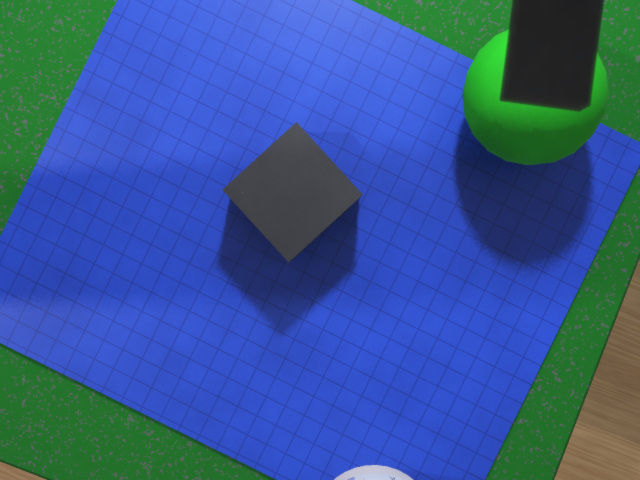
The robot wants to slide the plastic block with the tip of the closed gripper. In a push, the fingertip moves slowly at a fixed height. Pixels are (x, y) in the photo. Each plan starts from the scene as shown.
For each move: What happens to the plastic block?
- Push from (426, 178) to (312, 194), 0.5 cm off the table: It slides, and turns clockwise by about 15° (seen from above).
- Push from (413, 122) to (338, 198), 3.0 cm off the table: It slides, and turns clockwise by about 20° (seen from above).
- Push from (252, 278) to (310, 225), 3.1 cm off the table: It slides, and turns counterclockwise by about 30° (seen from above).
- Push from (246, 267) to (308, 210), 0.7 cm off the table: It slides, and turns counterclockwise by about 40° (seen from above).
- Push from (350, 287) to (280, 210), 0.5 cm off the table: It slides, and turns clockwise by about 35° (seen from above).
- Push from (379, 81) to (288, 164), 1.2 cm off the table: It slides, and turns counterclockwise by about 30° (seen from above).
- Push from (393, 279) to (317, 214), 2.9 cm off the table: It slides along with almost no turn.
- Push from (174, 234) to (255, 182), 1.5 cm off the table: It slides, and turns clockwise by about 30° (seen from above).
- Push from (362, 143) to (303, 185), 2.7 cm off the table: It slides along with almost no turn.
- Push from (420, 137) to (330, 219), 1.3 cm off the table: It slides, and turns clockwise by about 35° (seen from above).
